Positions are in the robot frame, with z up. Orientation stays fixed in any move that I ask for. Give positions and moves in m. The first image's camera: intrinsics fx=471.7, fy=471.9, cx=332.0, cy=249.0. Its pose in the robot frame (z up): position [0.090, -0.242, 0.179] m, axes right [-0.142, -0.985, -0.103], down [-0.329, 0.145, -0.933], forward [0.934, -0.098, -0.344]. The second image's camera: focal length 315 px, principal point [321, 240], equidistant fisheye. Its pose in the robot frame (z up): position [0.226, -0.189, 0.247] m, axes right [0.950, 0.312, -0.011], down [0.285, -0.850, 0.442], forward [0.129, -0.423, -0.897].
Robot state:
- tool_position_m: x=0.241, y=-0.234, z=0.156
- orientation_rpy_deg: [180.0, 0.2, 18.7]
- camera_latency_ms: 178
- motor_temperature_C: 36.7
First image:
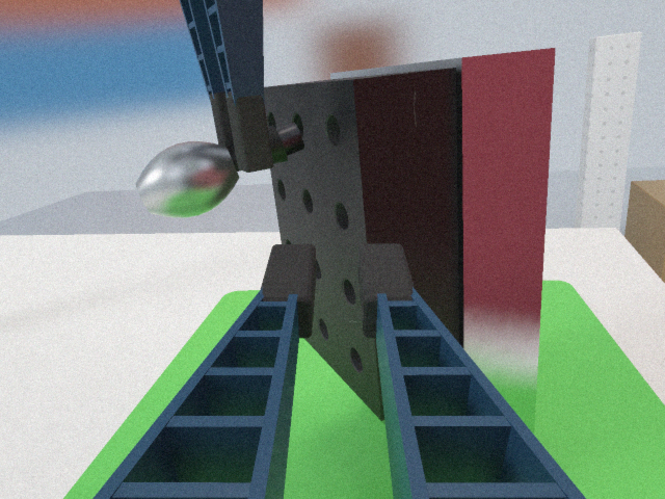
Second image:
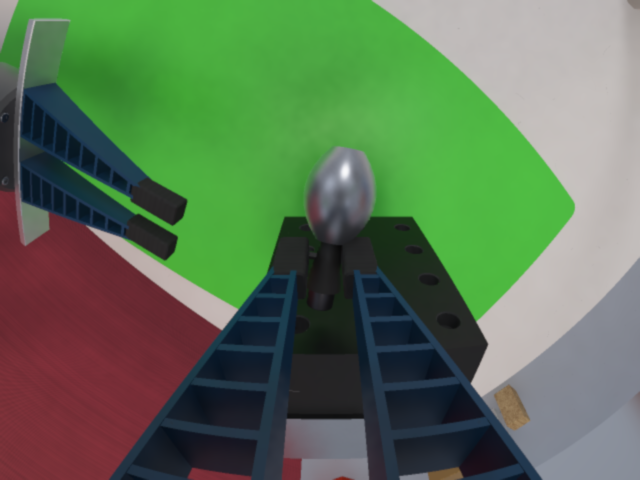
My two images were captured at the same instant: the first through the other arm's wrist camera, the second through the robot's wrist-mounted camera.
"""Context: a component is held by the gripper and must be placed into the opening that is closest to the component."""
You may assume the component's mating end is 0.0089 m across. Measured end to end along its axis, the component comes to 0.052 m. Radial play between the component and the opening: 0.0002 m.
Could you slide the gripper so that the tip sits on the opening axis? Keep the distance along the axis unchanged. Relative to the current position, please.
x=-0.008, y=-0.003, z=0.001

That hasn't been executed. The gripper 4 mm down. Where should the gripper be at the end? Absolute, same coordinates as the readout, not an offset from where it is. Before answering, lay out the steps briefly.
Now at x=0.241, y=-0.234, z=0.156
Move by x=0.000, y=0.000, z=-0.004
x: 0.241 + 0.000 = 0.241
y: -0.234 + 0.000 = -0.234
z: 0.156 - 0.004 = 0.152
So: x=0.241, y=-0.234, z=0.152
